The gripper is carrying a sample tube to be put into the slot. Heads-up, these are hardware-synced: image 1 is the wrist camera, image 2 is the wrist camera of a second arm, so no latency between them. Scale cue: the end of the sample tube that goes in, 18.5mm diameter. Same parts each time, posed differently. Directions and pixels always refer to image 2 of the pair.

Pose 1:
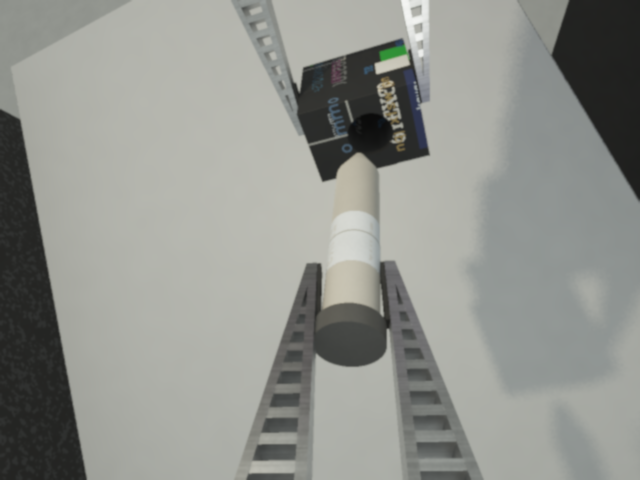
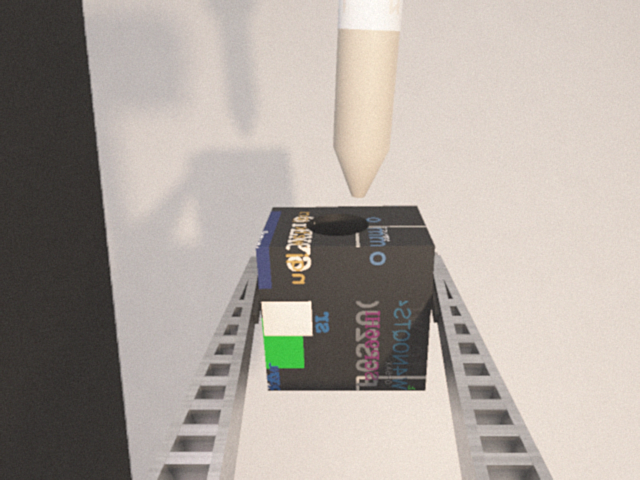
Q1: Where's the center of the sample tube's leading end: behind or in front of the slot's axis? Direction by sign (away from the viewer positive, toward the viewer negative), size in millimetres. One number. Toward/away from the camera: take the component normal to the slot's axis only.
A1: 5.4
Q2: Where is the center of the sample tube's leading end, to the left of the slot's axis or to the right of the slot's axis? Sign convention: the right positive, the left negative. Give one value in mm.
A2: 7.0

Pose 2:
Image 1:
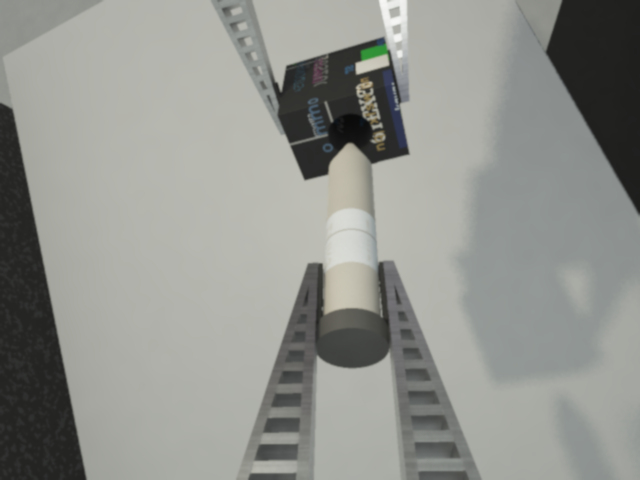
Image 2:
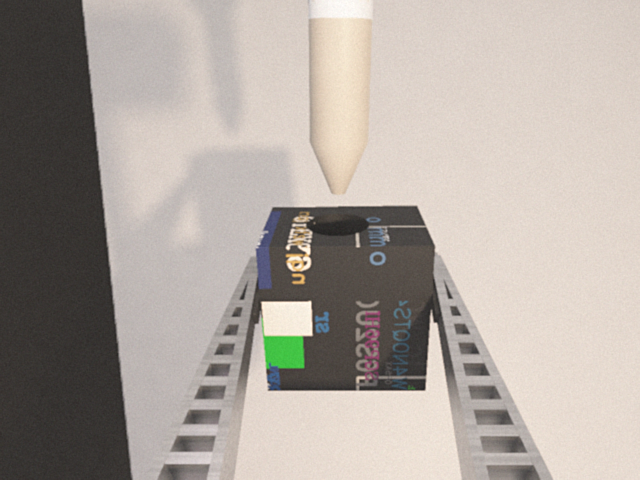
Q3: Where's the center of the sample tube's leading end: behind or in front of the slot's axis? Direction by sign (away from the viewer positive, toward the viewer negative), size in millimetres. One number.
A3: 0.3
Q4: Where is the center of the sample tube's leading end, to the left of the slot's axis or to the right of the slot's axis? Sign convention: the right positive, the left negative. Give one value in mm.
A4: 0.4

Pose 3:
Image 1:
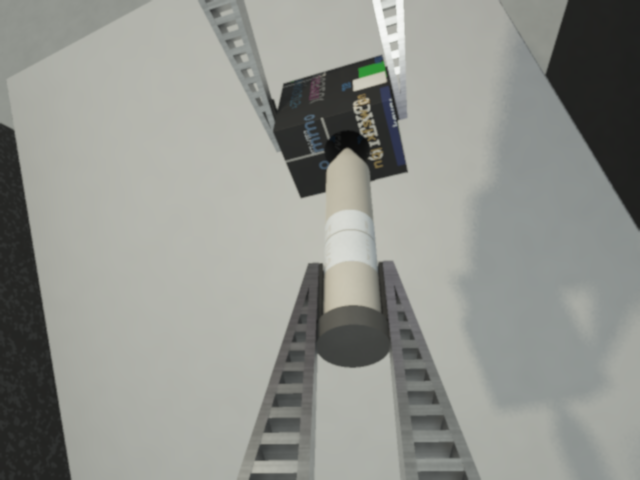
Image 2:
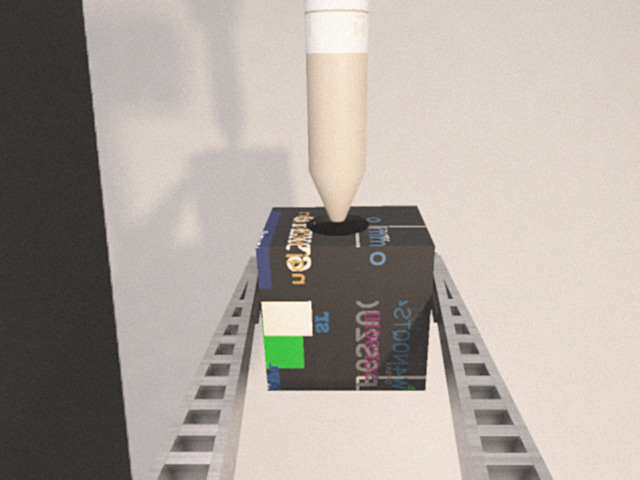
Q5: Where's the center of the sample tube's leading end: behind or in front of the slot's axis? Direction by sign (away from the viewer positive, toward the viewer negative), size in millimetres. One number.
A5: -0.2
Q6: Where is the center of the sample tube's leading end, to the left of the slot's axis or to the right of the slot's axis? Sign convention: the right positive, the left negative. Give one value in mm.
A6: 0.0

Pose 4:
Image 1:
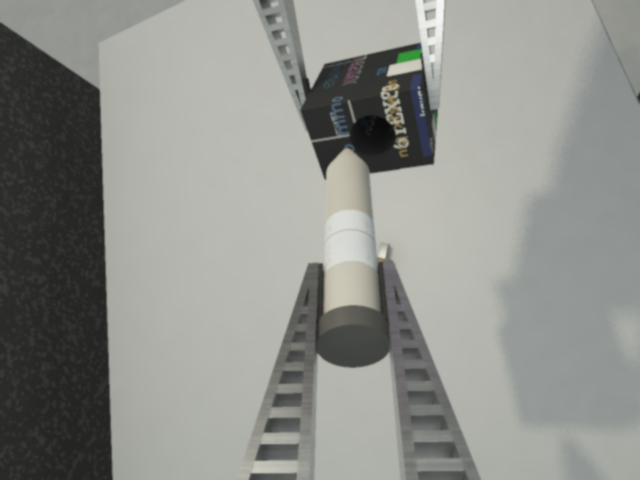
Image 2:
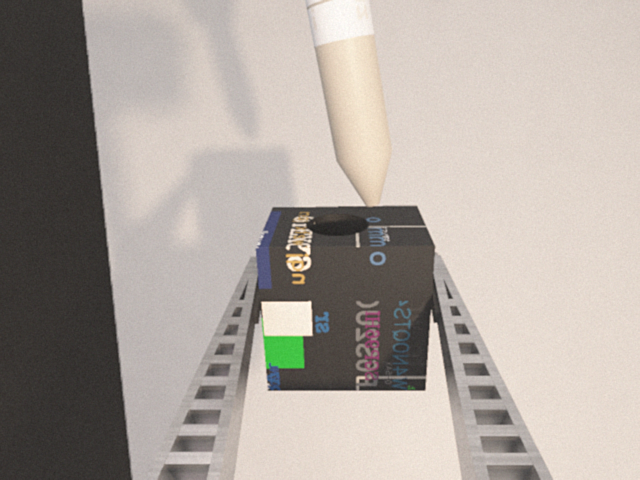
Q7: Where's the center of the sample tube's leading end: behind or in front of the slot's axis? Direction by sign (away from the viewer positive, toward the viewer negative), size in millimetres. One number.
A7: 3.1
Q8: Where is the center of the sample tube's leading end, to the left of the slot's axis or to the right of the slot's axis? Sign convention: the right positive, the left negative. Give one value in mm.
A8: 11.7

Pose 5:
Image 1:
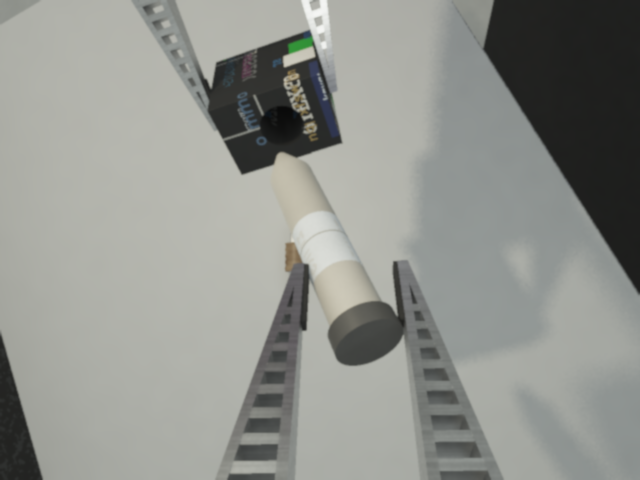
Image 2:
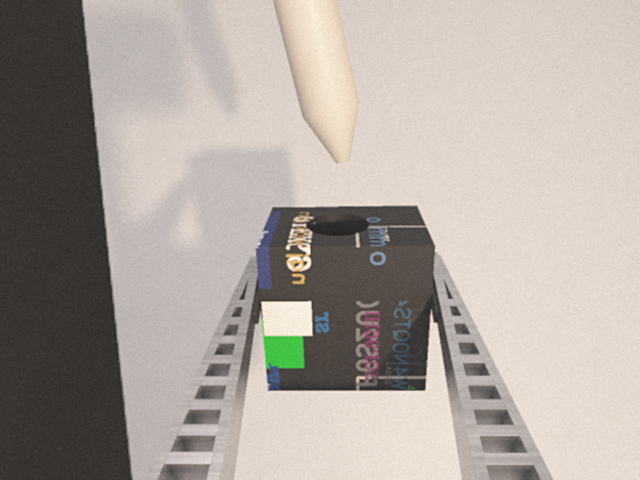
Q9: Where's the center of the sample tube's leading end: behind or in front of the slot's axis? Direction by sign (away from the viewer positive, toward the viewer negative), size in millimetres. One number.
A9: 2.9
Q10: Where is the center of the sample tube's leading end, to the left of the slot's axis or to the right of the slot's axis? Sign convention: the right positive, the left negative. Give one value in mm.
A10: 2.0

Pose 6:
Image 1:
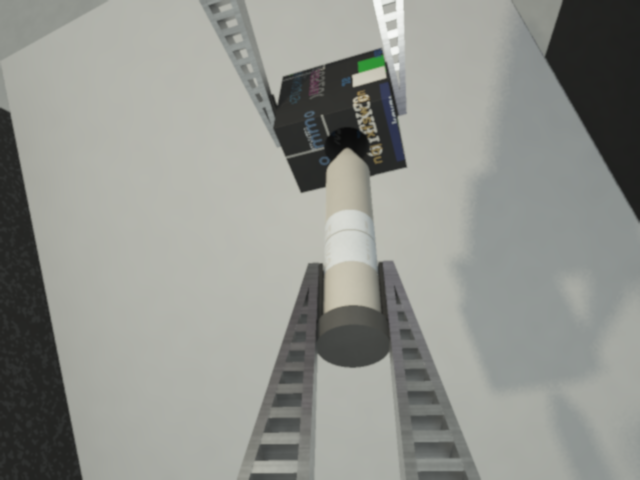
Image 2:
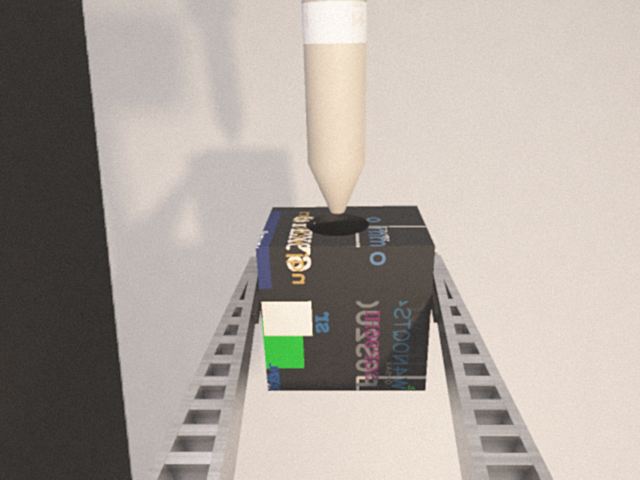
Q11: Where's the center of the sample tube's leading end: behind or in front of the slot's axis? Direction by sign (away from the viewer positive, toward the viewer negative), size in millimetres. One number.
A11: 0.0
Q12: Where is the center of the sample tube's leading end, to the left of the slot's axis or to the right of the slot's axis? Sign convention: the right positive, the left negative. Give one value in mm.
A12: 0.0
